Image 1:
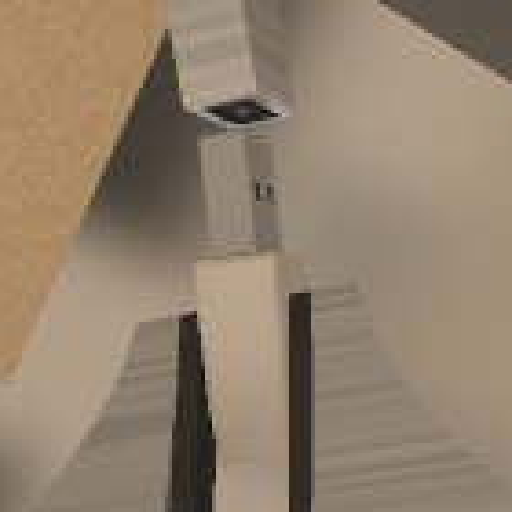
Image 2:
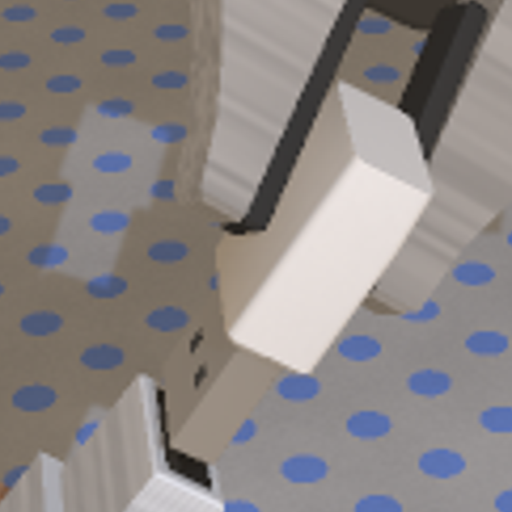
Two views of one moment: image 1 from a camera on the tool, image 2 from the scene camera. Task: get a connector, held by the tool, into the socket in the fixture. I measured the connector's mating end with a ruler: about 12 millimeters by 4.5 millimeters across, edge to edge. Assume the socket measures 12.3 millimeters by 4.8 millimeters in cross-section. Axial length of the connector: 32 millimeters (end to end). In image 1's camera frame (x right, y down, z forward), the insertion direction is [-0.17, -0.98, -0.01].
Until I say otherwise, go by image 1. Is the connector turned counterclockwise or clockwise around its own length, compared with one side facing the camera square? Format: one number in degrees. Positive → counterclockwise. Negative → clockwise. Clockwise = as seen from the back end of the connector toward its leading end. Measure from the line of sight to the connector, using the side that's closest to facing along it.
14
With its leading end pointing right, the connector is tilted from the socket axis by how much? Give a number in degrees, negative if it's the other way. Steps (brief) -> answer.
Leading end at (235, 139)
30 mm back along its center line: (269, 434)
If it were straight, that would be at (287, 432)
The difference has a component of 17.6 px left
At about 9.85 px/mm, that's 17.6 / 9.85 = 1.8 mm
Its back end leans asin(1.8 / 30) = 3° that way, so its leading end points right
Final answer: 3
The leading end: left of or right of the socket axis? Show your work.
Leading end at (235, 139), socket at (243, 113)
Gap along the axis ≈ 2.3 mm
Pushed straight in, it lands at (231, 116)
Its miss has a component of 11.6 px left
Scale that way ≈ 9.96 px/mm
Offset = 11.6 / 9.96 = 1.2 mm
Final answer: Left
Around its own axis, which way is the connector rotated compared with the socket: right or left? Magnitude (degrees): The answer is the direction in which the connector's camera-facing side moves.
2 deg right
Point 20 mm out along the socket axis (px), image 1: (277, 310)
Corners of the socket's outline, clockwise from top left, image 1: (201, 109), (248, 98), (281, 116), (238, 126)
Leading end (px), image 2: (186, 416)
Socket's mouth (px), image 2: (183, 437)
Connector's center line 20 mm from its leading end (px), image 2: (308, 243)
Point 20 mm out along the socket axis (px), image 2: (316, 271)
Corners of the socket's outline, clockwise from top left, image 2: (154, 385), (197, 407), (212, 491), (167, 469)
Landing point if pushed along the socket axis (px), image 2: (171, 435)
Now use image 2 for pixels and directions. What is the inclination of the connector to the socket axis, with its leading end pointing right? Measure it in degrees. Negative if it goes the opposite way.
3
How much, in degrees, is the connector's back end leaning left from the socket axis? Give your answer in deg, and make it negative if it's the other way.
3
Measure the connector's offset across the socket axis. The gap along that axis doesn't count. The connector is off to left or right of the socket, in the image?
Left
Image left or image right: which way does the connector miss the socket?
Image left
